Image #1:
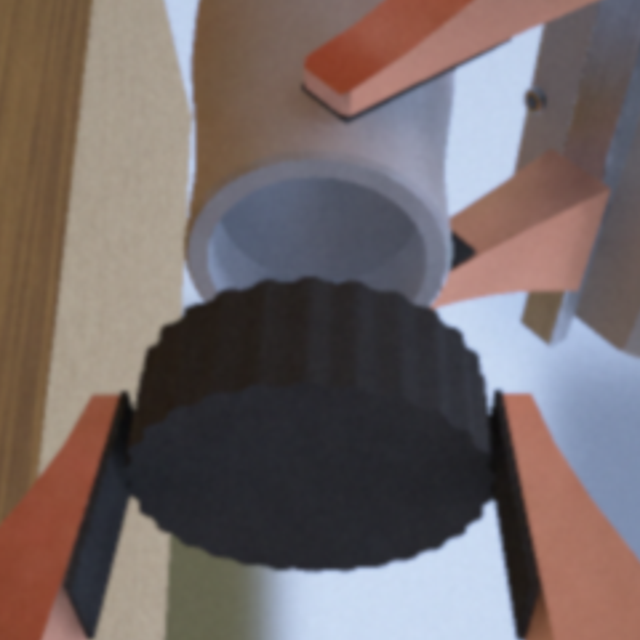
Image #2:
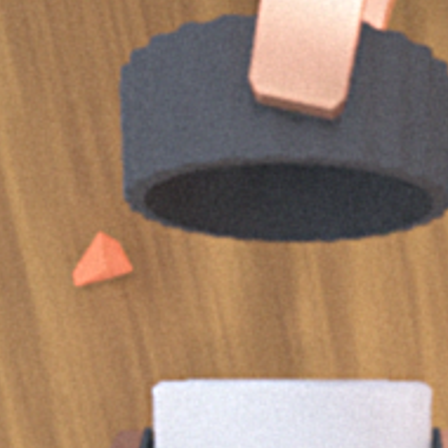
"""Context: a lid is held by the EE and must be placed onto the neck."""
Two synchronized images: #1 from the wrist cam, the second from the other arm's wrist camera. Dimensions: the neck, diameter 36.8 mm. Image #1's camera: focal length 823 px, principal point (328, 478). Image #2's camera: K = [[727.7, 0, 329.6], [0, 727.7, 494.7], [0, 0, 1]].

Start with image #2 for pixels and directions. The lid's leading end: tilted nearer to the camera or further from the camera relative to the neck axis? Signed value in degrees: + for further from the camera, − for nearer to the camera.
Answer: 0
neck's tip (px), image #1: (317, 268)
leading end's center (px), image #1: (313, 400)
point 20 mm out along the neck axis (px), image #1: (313, 382)
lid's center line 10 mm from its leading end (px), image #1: (311, 468)
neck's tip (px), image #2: (293, 383)
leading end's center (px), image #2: (290, 209)
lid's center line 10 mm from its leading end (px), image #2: (289, 128)
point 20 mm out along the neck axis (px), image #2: (292, 229)
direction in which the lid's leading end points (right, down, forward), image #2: [0.00, 0.99, 0.13]
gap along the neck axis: 23 mm
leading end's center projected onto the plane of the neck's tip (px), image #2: (291, 383)
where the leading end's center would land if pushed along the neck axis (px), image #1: (317, 269)
